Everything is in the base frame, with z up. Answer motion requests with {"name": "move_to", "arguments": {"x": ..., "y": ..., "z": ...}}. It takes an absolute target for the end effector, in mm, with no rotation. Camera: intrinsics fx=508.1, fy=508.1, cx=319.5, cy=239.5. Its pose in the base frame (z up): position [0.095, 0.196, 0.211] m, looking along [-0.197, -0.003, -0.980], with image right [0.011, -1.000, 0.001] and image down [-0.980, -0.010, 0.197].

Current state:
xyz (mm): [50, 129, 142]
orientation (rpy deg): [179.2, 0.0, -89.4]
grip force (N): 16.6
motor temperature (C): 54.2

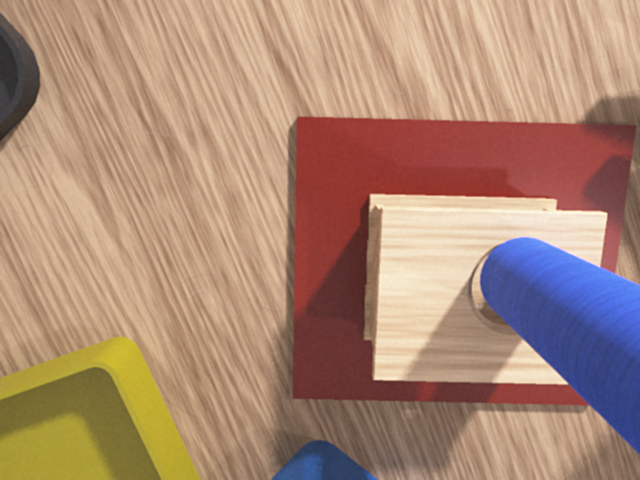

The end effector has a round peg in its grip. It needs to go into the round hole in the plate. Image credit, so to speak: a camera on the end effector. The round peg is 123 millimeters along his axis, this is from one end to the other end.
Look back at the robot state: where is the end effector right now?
[50, 129, 142]
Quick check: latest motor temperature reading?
54.2 C
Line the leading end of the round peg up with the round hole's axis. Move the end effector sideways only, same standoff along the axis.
{"name": "move_to", "arguments": {"x": 46, "y": 129, "z": 142}}
